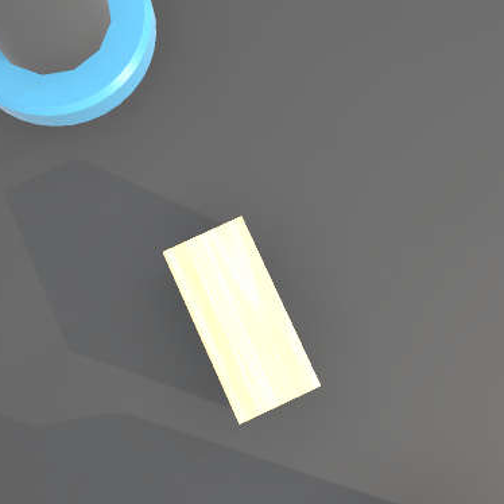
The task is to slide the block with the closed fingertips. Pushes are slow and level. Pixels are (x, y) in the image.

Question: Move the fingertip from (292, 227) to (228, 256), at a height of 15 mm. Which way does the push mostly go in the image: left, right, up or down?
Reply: left

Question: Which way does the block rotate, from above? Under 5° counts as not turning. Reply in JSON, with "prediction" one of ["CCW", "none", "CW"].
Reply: {"prediction": "CCW"}
